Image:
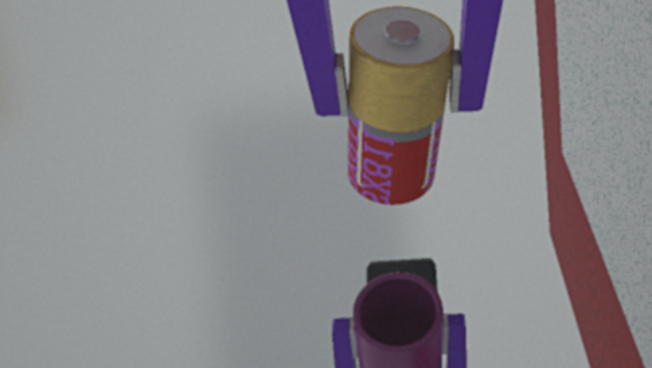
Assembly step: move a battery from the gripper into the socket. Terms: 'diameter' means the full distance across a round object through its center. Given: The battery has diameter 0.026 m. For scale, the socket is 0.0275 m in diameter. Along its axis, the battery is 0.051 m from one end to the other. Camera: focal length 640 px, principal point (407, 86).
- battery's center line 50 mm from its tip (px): (402, 34)
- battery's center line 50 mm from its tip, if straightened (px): (383, 26)
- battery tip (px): (391, 171)
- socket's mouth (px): (397, 309)

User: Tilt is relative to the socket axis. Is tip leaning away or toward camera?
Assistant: away
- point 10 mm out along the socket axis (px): (397, 292)

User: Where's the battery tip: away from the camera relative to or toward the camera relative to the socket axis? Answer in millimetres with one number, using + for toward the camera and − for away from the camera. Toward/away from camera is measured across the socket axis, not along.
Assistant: -0.5

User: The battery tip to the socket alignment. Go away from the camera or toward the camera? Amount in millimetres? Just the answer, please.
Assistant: toward, 0.5 mm
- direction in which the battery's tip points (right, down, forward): [-0.07, 0.76, 0.65]
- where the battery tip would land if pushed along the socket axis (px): (398, 308)
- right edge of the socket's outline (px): (435, 306)

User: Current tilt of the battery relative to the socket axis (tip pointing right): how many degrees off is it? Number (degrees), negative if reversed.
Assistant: -5.2

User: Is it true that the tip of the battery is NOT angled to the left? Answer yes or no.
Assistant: no
